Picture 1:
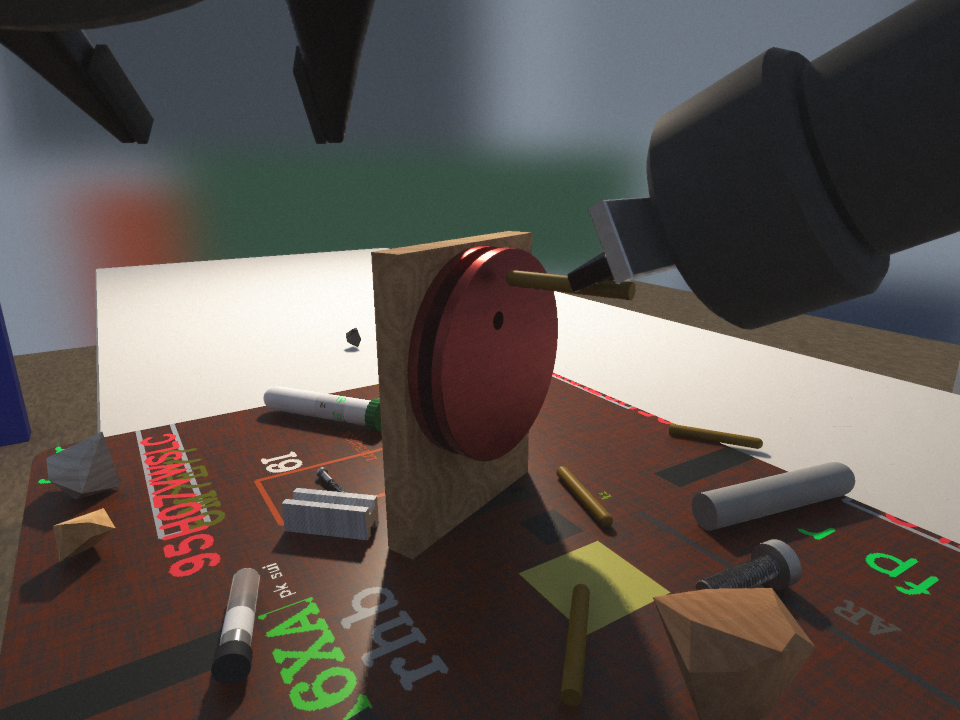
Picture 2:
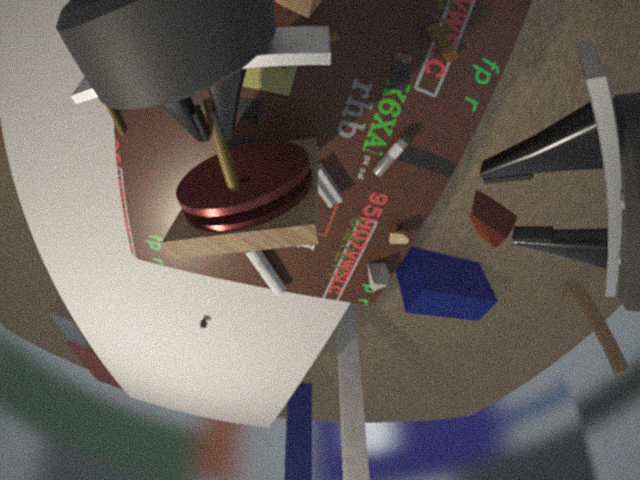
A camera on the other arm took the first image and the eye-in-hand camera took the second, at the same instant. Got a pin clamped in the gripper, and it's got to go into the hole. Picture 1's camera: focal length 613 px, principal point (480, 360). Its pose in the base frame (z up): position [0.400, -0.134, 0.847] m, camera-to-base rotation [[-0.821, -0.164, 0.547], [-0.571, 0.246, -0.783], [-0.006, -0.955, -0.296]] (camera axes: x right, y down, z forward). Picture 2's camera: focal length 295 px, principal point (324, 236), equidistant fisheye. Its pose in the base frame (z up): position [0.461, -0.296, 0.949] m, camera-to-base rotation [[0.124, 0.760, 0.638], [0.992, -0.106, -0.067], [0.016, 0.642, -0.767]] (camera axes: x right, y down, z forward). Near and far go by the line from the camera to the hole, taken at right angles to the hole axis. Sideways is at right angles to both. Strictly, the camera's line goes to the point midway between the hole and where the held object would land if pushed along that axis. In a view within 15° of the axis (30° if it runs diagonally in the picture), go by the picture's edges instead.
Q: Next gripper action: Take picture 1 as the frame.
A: Move the pin 18.9 mm toward the bottom of the picture and 3.3 mm further from the camera. Then push it straight in.
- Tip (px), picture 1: (506, 277)
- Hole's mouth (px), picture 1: (498, 320)
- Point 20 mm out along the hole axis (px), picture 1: (537, 326)
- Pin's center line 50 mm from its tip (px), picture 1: (616, 289)
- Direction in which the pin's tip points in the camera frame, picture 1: [-0.82, -0.17, 0.55]
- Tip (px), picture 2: (235, 190)
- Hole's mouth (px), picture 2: (245, 179)
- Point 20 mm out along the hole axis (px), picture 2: (237, 151)
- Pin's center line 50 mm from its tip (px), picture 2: (211, 110)
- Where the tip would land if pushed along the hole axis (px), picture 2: (236, 195)
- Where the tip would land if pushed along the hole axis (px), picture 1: (500, 276)
